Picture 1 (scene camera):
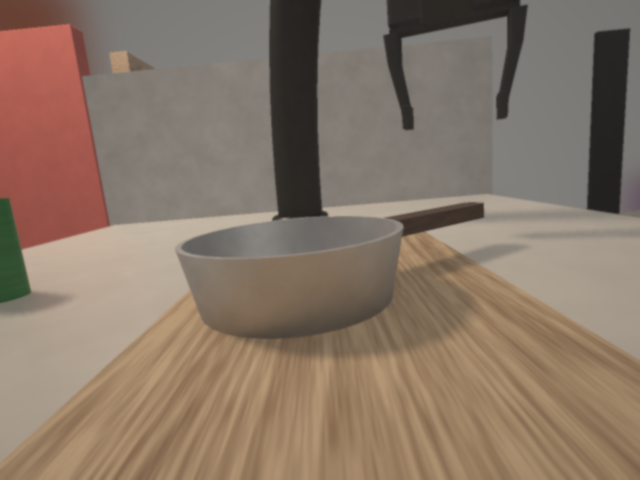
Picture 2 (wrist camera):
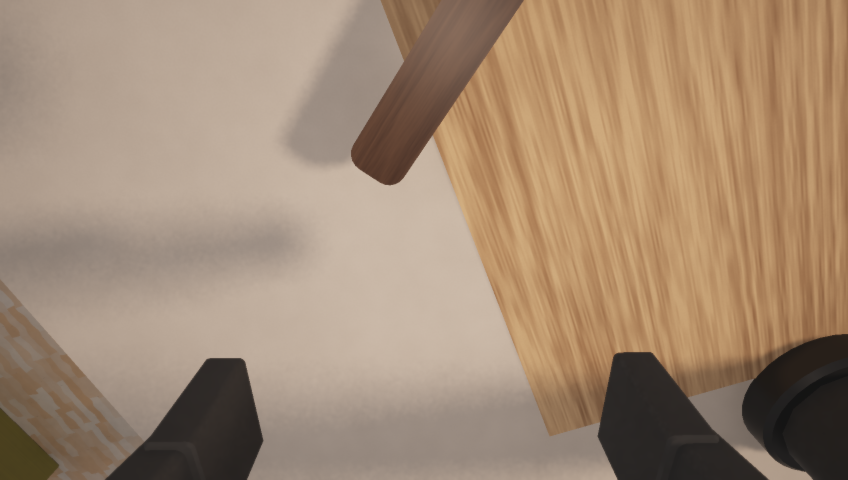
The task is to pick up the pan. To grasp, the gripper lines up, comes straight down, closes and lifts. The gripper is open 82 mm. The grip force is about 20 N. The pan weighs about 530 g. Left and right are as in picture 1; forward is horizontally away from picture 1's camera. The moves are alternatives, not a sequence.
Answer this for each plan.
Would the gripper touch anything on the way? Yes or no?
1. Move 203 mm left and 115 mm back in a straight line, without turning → No
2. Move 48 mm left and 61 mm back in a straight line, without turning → No
